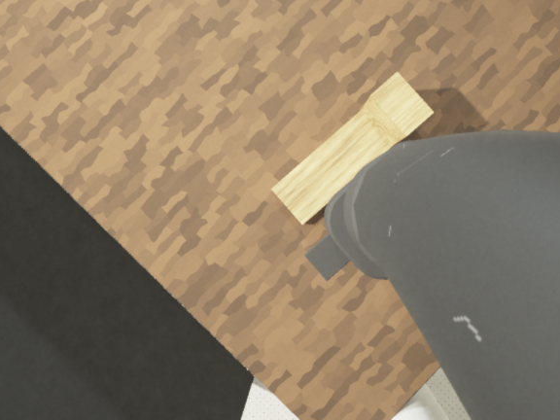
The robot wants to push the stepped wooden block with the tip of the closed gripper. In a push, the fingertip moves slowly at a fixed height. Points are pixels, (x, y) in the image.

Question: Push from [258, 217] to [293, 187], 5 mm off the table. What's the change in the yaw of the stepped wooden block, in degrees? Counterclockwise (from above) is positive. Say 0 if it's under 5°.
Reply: 0
